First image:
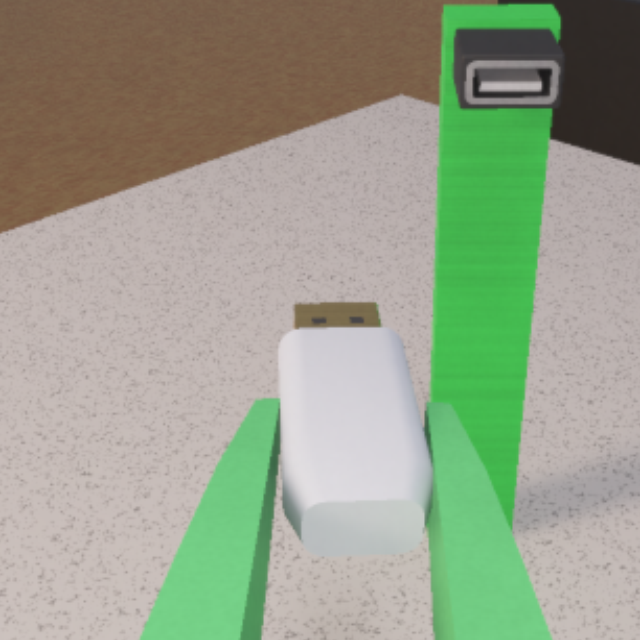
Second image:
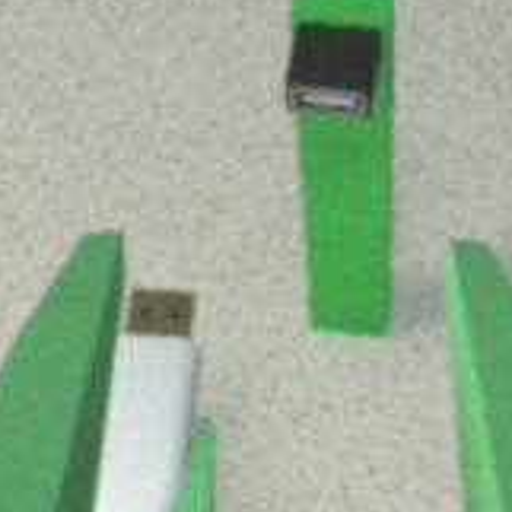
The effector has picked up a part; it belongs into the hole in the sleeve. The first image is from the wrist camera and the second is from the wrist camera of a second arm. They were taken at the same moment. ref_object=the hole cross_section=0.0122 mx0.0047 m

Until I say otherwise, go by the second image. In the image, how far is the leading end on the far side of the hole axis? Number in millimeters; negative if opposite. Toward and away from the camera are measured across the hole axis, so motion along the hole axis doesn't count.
29.0
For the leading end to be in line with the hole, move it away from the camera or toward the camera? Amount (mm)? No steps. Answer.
toward, 29.0 mm
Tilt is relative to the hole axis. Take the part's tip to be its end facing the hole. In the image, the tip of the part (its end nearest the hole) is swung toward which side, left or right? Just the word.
left
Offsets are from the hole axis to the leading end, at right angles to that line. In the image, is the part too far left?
Yes
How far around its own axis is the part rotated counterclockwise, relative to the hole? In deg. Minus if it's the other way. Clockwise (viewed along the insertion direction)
-2
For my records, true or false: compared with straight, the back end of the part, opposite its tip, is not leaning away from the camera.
True
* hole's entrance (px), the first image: (511, 82)
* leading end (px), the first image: (335, 315)
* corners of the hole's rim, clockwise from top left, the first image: (473, 67), (552, 67), (549, 97), (472, 97)
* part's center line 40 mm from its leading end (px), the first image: (356, 480)
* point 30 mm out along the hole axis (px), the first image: (537, 153)
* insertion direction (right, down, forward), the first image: [0.01, -0.55, 0.83]
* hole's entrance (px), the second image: (327, 102)
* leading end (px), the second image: (164, 295)
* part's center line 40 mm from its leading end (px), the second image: (136, 485)
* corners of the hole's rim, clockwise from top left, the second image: (294, 90), (360, 96), (360, 113), (295, 106)
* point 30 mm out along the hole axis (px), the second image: (302, 234)
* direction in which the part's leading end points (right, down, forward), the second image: [0.07, -0.79, 0.60]
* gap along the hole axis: 30.9 mm
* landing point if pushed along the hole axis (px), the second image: (195, 165)
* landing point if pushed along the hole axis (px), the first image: (340, 225)
